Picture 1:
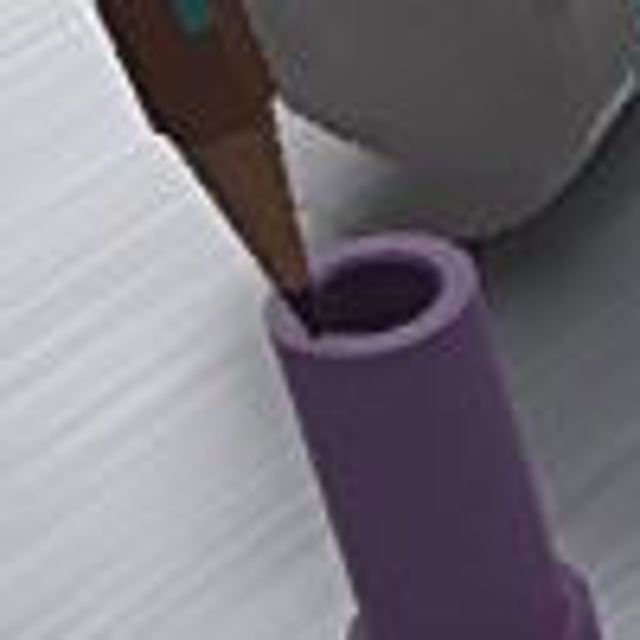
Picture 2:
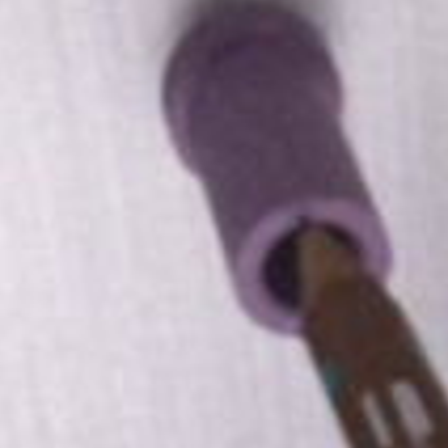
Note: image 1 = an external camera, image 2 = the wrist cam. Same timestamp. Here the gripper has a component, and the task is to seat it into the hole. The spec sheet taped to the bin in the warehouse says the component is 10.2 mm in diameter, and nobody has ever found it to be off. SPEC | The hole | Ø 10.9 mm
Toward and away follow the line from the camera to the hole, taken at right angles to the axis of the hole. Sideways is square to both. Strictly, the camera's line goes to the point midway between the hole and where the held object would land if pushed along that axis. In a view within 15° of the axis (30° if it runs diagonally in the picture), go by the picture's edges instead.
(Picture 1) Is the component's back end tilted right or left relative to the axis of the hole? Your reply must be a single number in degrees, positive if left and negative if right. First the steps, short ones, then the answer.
Leading end at [316, 334]
30 mm back along its center line: [190, 52]
If it were straight, that would be at [222, 35]
The difference has a component of 36.2 px left
At about 13.38 px/mm, that's 36.2 / 13.38 = 2.7 mm
Its back end leans asin(2.7 / 30) = 5° that way, so its leading end points right
=> 5
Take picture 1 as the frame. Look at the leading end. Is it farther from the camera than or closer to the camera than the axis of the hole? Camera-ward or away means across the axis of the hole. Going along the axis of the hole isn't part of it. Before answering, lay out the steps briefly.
Picture 1: leading end at [316, 334], hole at [370, 293]
Picture 2: leading end at [302, 218], hole at [312, 269]
Let g be the gap along the axis, d the offset away from picture 1's camera, and s the offset to the right in picture 1
s ≈ -5.1 mm
In picture 1 it looks -2.2 mm out along the axis: 0.83 g + 0.56 d = -2.2
In picture 2 it looks 0.8 mm across the axis (right is positive): 0.69 d - 0.73 s = 0.8
Solving: g = 0.2 mm, d = -4.2 mm
=> closer
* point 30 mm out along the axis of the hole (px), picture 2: [368, 423]
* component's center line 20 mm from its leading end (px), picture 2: [340, 299]
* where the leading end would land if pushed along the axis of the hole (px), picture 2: [302, 217]
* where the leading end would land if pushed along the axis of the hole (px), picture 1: [316, 336]
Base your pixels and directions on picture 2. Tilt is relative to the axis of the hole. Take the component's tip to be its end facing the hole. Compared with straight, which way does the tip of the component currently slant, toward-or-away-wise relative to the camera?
Away from the camera
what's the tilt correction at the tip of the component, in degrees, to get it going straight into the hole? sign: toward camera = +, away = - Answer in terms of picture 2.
+5°
